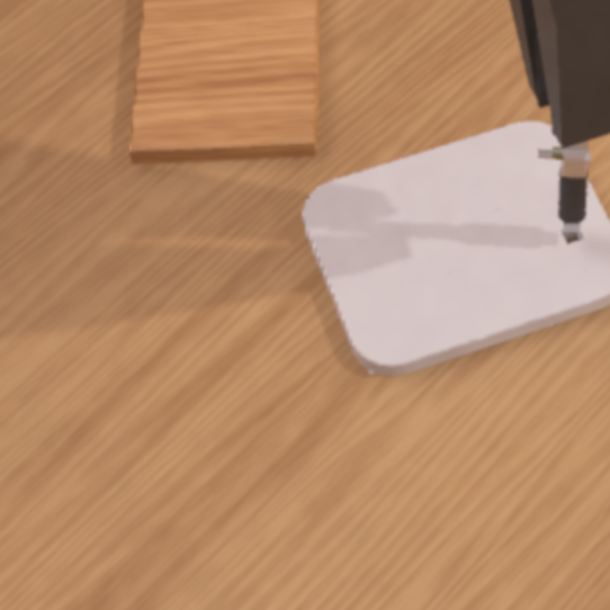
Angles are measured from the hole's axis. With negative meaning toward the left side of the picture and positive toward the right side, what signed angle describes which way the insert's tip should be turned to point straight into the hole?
+2°
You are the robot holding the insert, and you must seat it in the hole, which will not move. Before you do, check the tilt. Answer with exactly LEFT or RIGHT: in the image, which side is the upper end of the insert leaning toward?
RIGHT
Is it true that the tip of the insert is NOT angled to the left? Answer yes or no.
no
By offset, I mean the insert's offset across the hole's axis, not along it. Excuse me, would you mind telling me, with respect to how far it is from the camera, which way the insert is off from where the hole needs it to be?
Too near the camera
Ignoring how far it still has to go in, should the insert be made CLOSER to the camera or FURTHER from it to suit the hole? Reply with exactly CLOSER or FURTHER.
FURTHER
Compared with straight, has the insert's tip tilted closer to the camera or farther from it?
Closer to the camera.
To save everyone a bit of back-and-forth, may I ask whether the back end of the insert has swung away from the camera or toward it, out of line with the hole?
Away
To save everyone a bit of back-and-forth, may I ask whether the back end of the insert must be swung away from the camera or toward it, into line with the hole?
Toward
